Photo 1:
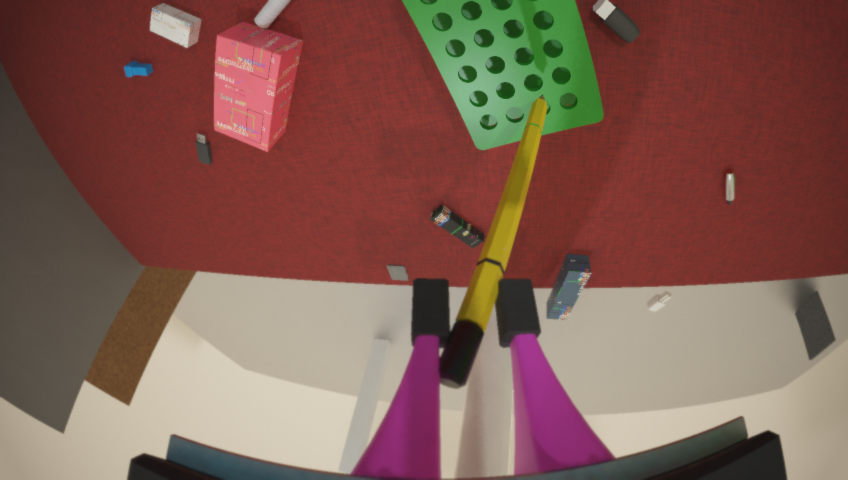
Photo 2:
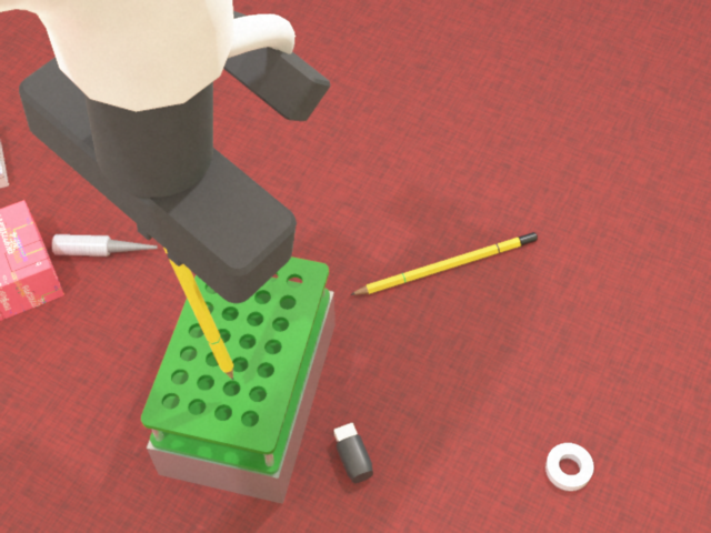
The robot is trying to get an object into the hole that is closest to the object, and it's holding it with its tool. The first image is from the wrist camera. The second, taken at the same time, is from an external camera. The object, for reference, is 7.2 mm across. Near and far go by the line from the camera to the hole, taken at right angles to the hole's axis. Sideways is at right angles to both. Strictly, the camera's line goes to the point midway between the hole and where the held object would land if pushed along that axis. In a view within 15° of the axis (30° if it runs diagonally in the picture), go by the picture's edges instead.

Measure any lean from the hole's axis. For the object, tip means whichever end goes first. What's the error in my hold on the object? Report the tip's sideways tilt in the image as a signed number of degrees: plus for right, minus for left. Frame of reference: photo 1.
11°
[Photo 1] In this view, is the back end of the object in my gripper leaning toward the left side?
Yes
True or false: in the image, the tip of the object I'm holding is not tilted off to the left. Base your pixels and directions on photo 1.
True
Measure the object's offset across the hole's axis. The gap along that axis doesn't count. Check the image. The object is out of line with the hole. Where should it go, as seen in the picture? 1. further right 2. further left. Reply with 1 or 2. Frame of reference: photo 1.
2
